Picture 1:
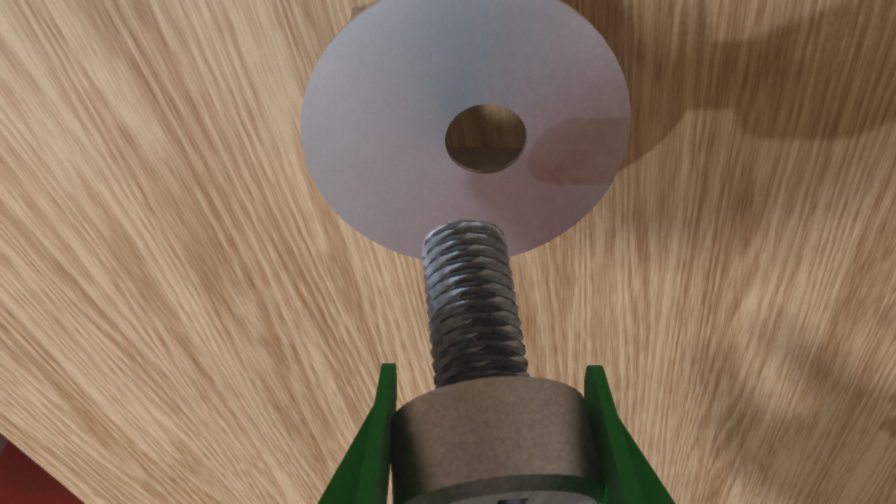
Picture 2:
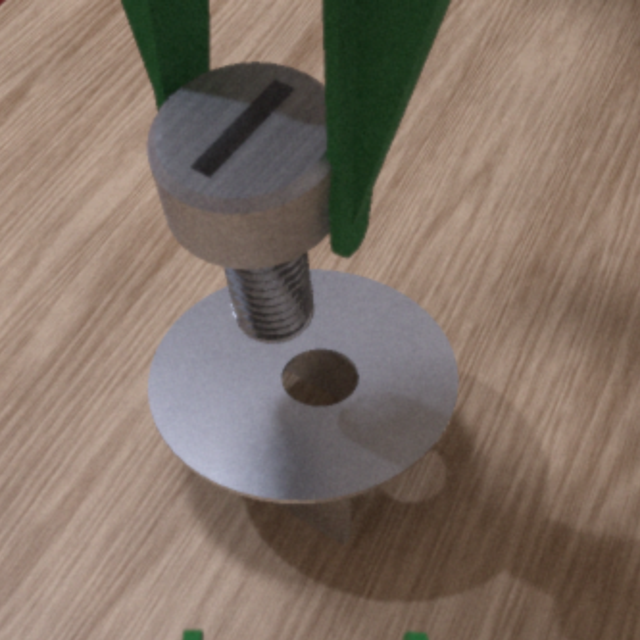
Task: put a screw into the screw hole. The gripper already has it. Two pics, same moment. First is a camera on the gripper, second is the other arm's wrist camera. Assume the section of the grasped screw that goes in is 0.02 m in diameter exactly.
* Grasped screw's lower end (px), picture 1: (463, 242)
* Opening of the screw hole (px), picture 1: (485, 140)
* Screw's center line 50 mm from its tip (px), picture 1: (492, 454)
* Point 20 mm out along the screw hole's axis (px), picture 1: (491, 187)
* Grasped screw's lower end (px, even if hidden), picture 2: (274, 312)
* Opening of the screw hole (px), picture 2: (320, 377)
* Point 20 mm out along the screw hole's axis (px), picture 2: (319, 324)
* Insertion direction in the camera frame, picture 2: [0.08, 0.60, 0.79]
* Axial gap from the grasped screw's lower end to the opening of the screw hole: 28.6 mm
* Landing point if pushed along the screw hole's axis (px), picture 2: (279, 389)
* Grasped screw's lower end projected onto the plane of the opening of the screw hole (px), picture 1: (458, 170)
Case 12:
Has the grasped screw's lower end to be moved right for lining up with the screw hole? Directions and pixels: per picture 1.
Yes
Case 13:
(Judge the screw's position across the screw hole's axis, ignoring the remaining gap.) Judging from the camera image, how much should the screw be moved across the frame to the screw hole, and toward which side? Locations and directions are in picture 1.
7.7 mm toward the right
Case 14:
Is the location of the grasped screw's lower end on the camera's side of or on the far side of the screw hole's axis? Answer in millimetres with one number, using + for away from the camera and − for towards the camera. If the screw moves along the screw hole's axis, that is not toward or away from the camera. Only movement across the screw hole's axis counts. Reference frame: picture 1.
8.8
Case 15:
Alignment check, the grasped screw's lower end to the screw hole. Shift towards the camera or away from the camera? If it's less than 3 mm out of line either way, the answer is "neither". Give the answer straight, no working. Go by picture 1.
Towards
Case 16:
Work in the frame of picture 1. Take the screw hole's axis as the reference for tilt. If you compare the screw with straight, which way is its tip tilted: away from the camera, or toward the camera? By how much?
Toward the camera, 12 degrees
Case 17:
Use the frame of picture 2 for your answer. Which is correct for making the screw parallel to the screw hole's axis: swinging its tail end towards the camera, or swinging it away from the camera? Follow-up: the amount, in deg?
Away, 12°
